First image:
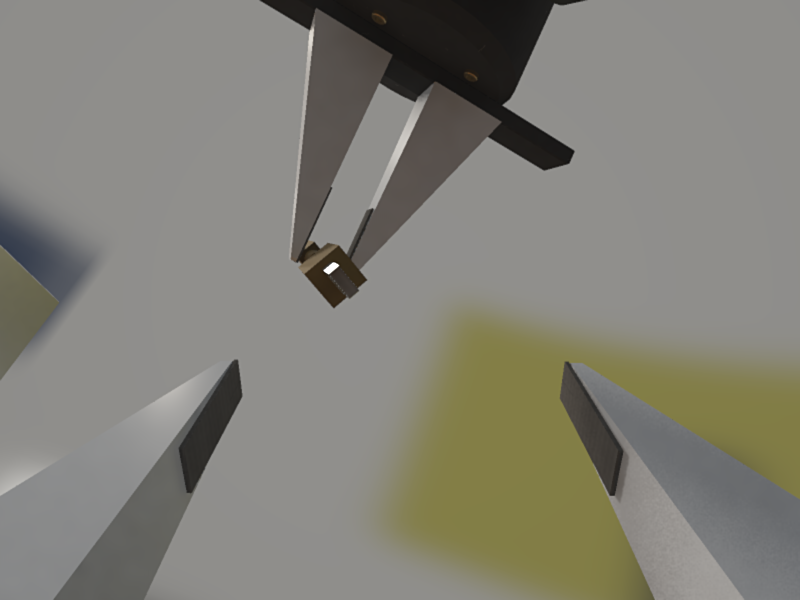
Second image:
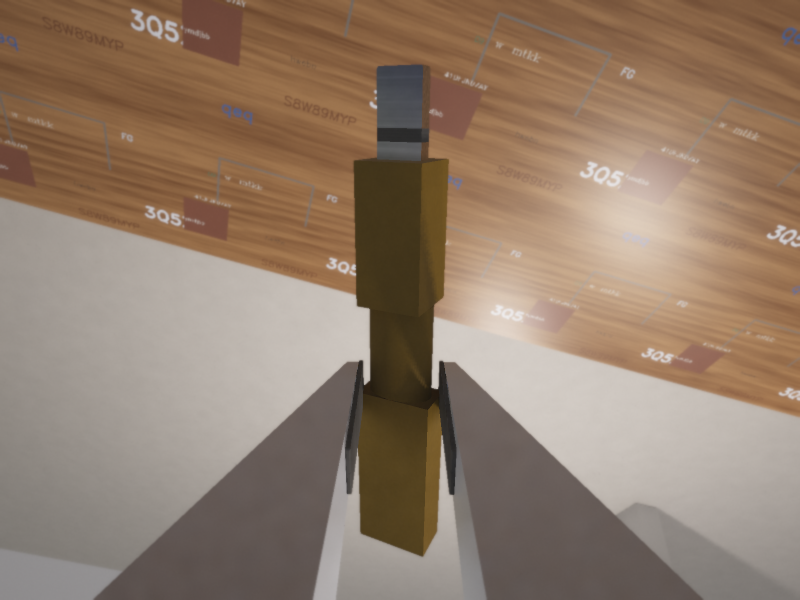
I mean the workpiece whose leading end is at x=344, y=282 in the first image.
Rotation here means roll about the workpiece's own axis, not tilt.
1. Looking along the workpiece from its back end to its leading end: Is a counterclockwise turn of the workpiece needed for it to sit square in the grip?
no
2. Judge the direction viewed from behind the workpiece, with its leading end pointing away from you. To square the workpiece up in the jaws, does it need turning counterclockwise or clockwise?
clockwise
